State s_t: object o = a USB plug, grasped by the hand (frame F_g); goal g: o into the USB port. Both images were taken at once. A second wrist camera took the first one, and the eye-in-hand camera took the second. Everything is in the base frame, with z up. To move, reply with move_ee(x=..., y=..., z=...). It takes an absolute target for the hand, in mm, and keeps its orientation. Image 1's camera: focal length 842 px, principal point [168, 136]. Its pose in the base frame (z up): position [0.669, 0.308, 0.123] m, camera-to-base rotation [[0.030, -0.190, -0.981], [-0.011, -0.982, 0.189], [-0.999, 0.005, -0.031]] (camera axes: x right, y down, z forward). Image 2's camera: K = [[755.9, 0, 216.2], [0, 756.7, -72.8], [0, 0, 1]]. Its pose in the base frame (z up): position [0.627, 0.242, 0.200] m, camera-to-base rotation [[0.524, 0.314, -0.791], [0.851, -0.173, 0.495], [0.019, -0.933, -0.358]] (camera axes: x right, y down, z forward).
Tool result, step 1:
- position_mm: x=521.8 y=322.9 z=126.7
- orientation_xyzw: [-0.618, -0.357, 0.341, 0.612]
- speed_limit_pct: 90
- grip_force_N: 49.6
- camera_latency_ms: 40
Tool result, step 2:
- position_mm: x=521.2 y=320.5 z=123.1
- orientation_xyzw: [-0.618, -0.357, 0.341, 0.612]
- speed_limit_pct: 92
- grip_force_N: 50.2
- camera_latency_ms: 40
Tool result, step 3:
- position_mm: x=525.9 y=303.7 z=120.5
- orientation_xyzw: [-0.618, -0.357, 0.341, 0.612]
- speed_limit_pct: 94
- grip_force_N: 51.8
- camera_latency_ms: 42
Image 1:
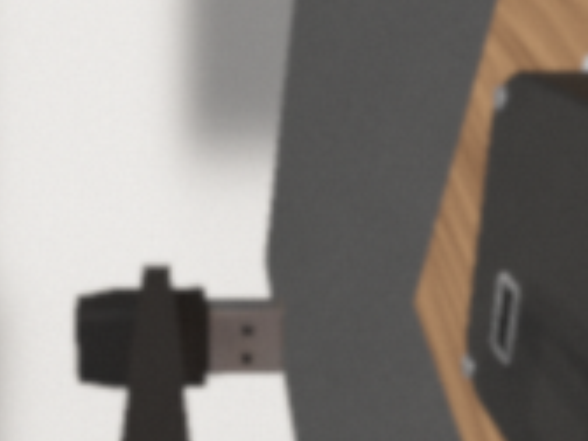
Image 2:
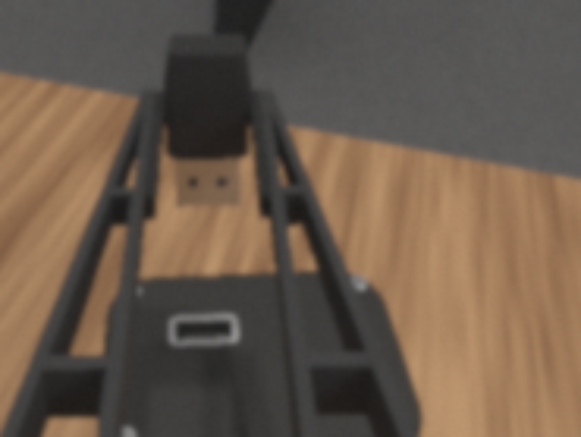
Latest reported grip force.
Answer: 51.8 N

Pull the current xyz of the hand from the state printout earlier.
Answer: x=525.9 y=303.7 z=120.5

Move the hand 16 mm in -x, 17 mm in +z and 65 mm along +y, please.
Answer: move_ee(x=509.9, y=368.7, z=137.5)
